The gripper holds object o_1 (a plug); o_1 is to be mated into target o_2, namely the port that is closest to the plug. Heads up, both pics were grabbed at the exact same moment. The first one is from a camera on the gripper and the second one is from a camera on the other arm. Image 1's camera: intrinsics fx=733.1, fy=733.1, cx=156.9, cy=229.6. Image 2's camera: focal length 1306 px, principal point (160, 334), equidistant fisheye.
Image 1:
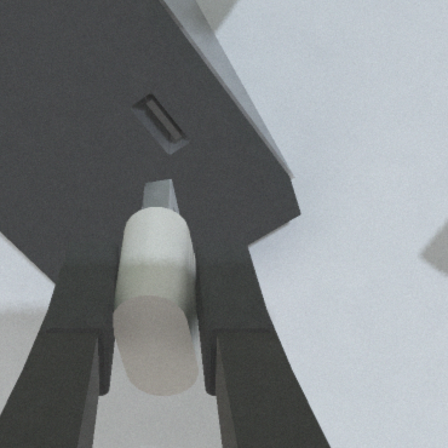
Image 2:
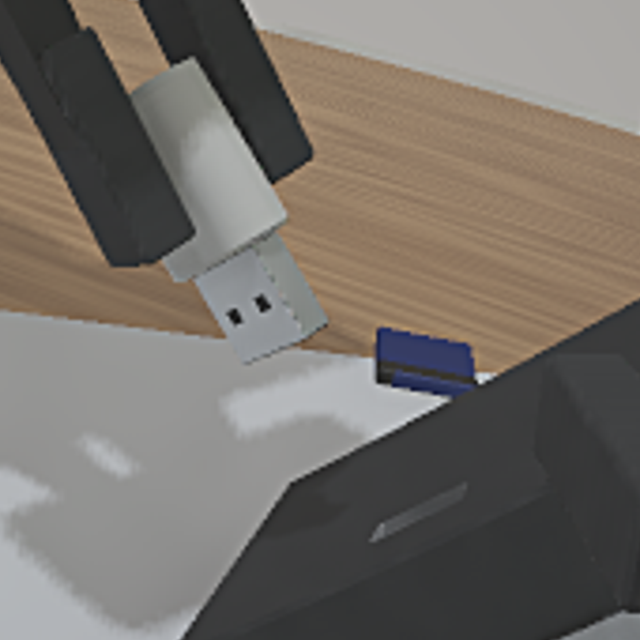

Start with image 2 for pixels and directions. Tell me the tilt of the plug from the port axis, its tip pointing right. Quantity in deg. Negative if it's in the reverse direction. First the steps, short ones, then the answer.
Tip at (286, 344)
30 mm back along its center line: (152, 116)
If it were straight, that would be at (140, 123)
The difference has a component of 13.0 px right
At about 8.86 px/mm, that's 13.0 / 8.86 = 1.5 mm
Its back end leans asin(1.5 / 30) = 3° that way, so its tip points left
Answer: -3
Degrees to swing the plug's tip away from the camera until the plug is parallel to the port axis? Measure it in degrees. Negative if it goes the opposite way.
+1
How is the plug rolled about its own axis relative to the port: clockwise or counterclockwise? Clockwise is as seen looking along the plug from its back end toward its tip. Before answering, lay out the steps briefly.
Across its tip, its midline runs from (274, 353) to (298, 336)
Matched to the port, that would run from (280, 350) to (292, 339)
So it's rolled about 25° clockwise
Answer: Clockwise
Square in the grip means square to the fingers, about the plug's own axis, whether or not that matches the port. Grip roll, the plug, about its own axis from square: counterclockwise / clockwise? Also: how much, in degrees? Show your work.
Across its tip, its midline runs from (274, 353) to (298, 336)
Square in the fingers, that would run from (271, 354) to (300, 335)
So it's rolled about 12° counterclockwise
Answer: Counterclockwise, 12°
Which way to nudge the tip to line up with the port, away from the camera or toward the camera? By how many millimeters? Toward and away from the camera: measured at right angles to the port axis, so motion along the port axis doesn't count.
Toward, 3.1 mm
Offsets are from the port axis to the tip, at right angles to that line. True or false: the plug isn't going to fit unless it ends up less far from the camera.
True
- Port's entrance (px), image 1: (160, 124)
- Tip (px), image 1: (165, 211)
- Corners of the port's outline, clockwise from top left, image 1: (129, 107), (151, 92), (190, 141), (169, 155)
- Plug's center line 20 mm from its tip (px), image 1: (160, 286)
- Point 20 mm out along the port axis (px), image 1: (161, 178)
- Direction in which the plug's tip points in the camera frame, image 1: [0.05, -0.55, 0.83]
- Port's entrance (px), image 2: (419, 512)
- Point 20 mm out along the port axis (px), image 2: (326, 366)
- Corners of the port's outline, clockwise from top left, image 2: (379, 524), (469, 480), (462, 499), (368, 544)
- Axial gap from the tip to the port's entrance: 24.1 mm
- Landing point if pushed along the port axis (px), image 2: (397, 517)
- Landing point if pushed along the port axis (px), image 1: (163, 143)
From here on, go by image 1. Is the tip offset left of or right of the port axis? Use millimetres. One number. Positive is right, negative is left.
+0.5
